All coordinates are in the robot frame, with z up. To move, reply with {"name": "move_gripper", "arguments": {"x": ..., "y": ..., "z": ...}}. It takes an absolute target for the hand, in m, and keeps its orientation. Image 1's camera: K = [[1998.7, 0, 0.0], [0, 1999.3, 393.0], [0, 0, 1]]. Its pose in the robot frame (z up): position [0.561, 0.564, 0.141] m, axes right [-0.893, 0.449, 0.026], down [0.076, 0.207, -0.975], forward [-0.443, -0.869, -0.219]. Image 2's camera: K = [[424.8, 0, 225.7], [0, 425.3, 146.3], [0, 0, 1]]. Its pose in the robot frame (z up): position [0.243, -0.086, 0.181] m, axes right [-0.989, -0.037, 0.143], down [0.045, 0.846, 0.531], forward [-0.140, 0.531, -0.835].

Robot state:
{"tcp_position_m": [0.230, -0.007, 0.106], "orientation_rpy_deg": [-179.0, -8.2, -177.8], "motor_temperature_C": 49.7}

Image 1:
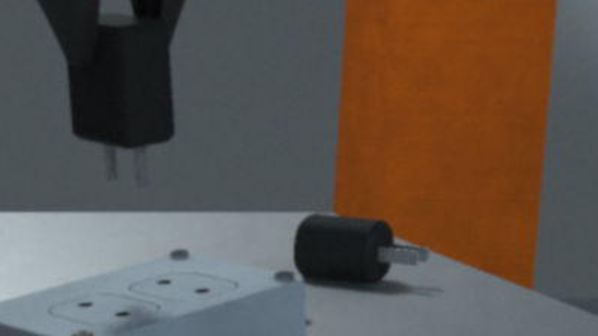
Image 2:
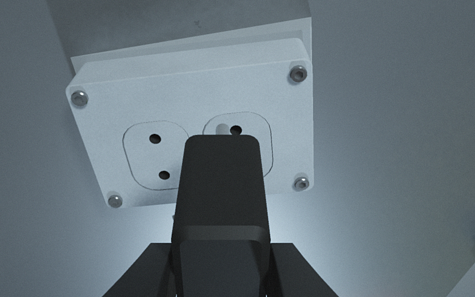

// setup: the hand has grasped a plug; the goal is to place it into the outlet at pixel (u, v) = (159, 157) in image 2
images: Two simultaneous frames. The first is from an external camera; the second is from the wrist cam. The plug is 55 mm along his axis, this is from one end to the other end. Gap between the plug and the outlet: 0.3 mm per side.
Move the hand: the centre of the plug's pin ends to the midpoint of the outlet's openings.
{"name": "move_gripper", "arguments": {"x": 0.251, "y": 0.018, "z": 0.069}}
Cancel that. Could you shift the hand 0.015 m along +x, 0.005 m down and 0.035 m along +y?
{"name": "move_gripper", "arguments": {"x": 0.245, "y": 0.028, "z": 0.101}}
